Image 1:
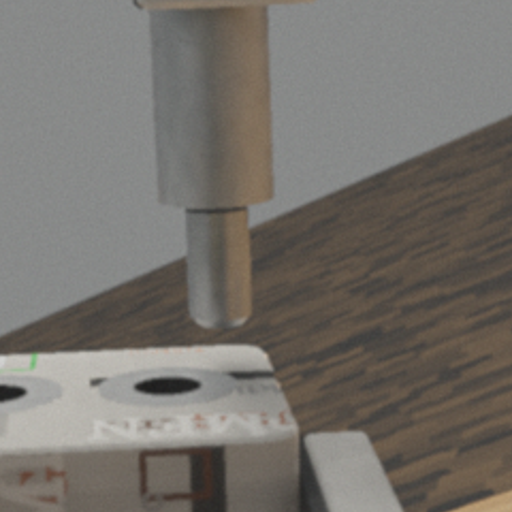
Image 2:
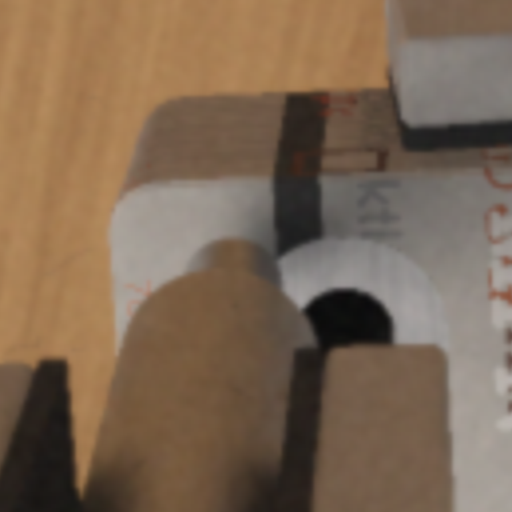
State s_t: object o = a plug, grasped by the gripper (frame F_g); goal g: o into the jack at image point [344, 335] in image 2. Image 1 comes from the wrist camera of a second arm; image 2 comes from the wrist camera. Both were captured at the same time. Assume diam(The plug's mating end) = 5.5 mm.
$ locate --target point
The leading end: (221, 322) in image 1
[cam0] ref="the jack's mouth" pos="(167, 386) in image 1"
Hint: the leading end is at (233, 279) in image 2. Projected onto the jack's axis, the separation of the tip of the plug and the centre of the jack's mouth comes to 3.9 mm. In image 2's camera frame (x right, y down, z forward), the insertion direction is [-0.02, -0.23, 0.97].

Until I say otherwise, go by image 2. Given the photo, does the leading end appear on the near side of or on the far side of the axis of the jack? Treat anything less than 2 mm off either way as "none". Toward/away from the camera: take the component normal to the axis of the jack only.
Near side

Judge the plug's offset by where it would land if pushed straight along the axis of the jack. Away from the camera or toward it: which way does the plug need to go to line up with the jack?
away

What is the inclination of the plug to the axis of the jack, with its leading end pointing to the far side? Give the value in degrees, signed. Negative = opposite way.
0

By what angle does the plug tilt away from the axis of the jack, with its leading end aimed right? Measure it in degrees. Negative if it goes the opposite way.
0
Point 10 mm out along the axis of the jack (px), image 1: (162, 270)
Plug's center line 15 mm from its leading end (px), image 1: (214, 153)
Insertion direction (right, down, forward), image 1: [0.04, 0.98, 0.17]
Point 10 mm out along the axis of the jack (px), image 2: (338, 409)
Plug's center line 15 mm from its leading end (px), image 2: (213, 395)
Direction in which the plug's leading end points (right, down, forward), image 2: [-0.03, -0.24, 0.97]
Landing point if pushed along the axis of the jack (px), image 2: (238, 253)
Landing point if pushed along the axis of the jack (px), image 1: (222, 365)
